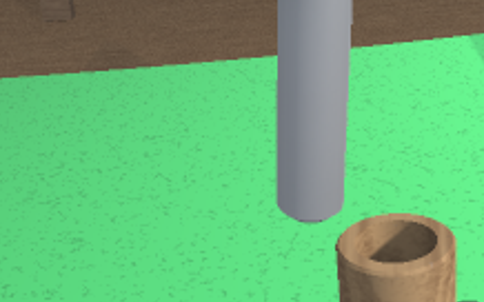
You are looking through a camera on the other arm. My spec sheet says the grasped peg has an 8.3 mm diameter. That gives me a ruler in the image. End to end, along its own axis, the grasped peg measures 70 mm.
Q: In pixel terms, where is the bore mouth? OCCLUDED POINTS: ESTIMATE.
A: (395, 240)

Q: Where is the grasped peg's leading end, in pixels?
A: (309, 210)

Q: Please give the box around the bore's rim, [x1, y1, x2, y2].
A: [354, 220, 437, 263]

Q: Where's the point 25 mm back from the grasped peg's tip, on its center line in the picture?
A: (314, 28)

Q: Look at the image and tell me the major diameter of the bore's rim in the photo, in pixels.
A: 84 px

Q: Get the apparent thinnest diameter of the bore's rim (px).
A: 43 px

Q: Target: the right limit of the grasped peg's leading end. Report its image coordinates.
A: (331, 210)

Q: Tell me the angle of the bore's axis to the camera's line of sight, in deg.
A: 59°

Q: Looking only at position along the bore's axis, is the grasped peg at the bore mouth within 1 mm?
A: yes

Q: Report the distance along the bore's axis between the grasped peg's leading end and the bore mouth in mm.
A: 0.5 mm

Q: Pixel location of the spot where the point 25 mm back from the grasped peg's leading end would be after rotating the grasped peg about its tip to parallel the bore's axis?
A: (294, 20)

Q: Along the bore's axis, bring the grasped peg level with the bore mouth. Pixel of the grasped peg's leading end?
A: (310, 213)

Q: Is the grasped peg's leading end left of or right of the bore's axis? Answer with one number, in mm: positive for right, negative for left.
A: -10.1

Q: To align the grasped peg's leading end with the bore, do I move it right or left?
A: right

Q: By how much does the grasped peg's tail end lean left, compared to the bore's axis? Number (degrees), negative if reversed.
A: -5

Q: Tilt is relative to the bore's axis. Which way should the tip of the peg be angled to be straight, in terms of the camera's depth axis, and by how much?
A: Toward the camera, 6°

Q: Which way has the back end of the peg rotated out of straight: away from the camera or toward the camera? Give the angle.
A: Toward the camera, 6°

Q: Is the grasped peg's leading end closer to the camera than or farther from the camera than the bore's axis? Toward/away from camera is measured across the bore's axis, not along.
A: farther
